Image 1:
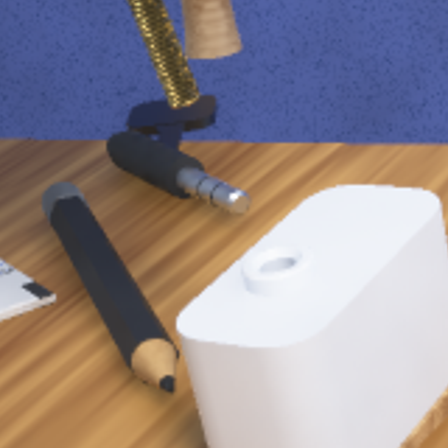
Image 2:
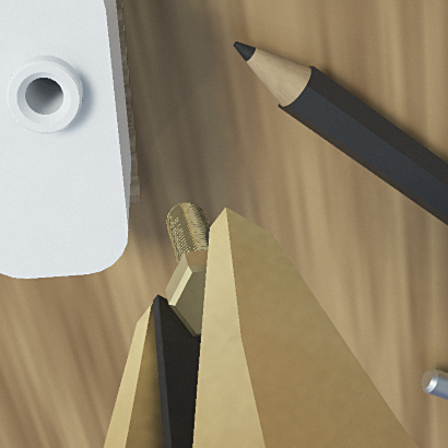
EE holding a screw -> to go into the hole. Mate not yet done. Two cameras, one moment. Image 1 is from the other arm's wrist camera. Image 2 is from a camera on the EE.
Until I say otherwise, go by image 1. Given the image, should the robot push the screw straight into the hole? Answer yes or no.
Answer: No. Swing the screw's tail end 8° to the right, pivoting on its tip. Shift the screw 0.89 cm to the right and 2.38 cm toward the viewer. Then push it straight in.
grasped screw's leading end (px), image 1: [185, 100]
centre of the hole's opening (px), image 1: [276, 259]
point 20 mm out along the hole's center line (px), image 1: [252, 153]
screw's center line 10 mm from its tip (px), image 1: [164, 49]
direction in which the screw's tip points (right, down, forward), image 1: [0.28, 0.84, 0.46]
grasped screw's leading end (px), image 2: [185, 220]
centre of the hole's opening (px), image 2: [43, 98]
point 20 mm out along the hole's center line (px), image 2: [30, 142]
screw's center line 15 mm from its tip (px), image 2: [198, 256]
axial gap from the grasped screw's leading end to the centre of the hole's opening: 2.28 cm
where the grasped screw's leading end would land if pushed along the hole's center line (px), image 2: [181, 162]
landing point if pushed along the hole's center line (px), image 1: [213, 215]
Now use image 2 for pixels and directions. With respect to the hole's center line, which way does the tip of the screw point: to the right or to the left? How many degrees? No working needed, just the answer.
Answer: 4° left
